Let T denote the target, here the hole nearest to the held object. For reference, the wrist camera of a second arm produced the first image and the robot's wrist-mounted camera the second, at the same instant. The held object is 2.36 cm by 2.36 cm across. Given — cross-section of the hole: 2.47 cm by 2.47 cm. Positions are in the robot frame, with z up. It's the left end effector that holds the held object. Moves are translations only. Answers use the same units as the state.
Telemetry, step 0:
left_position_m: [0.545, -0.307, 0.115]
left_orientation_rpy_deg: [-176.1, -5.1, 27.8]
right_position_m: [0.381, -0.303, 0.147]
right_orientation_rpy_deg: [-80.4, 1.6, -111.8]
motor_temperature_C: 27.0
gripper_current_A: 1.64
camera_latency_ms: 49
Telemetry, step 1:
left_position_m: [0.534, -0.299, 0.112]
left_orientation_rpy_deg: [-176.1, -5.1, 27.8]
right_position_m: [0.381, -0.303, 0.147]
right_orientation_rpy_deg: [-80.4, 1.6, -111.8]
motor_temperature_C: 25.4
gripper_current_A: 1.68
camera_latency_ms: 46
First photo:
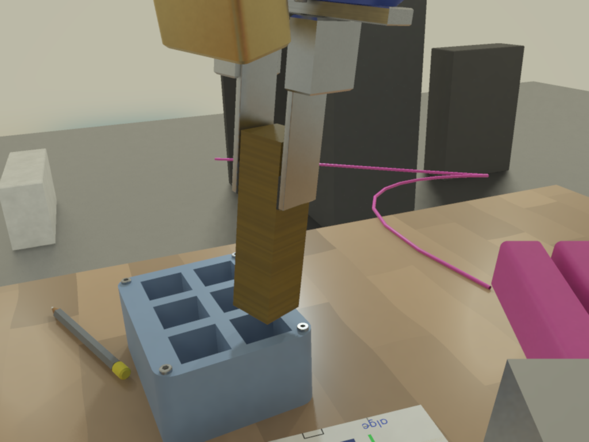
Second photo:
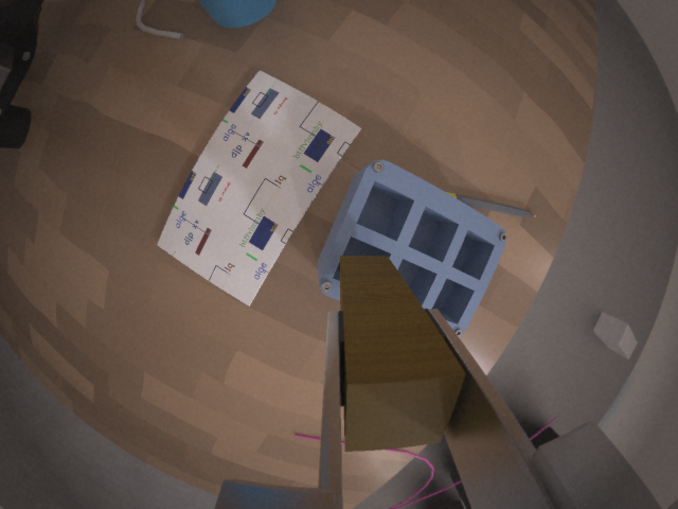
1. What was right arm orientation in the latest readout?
[-80.4, 1.6, -111.8]
